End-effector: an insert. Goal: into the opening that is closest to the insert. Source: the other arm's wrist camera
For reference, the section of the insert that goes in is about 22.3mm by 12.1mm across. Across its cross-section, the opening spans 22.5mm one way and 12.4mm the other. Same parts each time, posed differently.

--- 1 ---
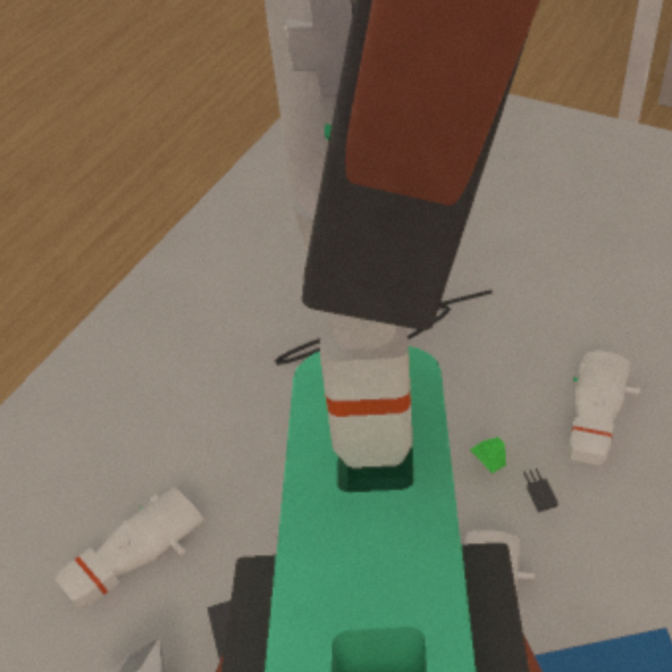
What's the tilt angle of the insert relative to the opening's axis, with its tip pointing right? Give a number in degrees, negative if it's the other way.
0

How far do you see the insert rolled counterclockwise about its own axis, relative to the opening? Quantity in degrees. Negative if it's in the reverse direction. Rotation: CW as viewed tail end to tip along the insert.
0

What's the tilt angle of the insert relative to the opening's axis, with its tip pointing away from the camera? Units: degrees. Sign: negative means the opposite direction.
0

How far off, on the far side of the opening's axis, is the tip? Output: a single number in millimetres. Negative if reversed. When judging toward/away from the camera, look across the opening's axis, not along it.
0.0

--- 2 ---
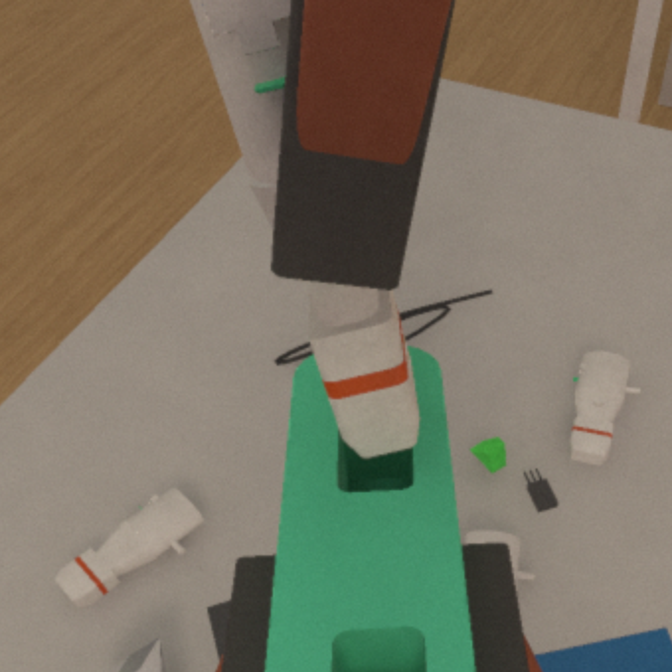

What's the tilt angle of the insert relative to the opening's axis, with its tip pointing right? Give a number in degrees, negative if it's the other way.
10

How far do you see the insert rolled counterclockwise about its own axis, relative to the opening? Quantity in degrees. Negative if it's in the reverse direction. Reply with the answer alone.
3

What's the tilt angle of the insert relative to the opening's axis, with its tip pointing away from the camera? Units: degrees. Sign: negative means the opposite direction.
-9

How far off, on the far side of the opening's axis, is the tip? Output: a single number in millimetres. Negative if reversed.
0.0
